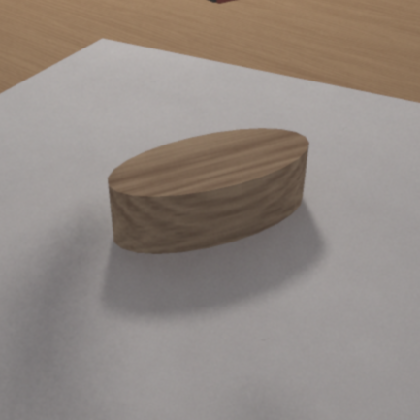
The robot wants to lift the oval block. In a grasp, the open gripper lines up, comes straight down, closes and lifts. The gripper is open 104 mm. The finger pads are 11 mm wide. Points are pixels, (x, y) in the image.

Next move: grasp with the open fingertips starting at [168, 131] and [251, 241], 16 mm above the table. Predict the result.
It's held firmly, and lifts cleanly.
